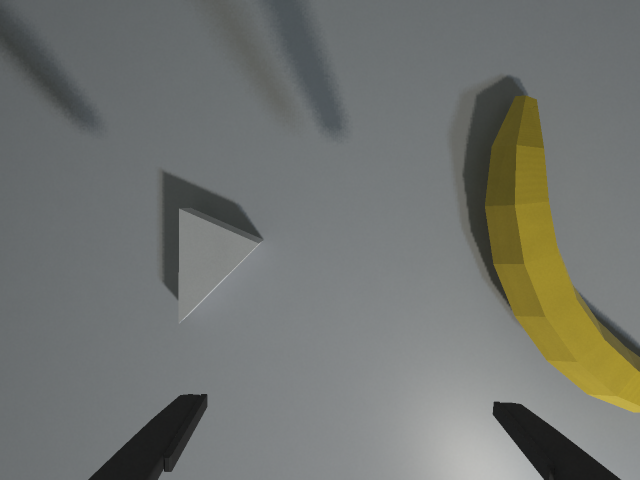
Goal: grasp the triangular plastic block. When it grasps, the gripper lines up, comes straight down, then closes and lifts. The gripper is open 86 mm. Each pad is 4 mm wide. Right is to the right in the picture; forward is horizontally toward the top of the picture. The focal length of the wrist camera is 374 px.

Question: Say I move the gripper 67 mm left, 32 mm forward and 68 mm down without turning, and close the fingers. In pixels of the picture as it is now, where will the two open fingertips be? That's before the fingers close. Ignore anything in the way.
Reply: (108, 258) and (289, 263)

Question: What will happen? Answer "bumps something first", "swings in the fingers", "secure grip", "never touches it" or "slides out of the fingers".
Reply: secure grip
